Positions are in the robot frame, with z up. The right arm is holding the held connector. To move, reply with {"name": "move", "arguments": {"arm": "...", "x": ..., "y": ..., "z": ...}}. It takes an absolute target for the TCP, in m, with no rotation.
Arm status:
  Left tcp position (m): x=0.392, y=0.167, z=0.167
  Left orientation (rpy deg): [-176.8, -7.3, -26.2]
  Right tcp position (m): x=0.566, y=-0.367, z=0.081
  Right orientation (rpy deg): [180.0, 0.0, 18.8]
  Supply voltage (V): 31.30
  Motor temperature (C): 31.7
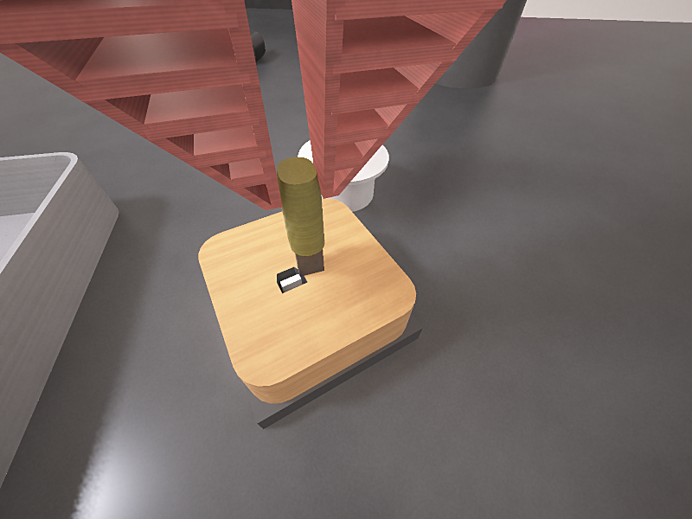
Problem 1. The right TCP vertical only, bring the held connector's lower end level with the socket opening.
{"name": "move", "arguments": {"arm": "right", "x": 0.566, "y": -0.367, "z": 0.081}}
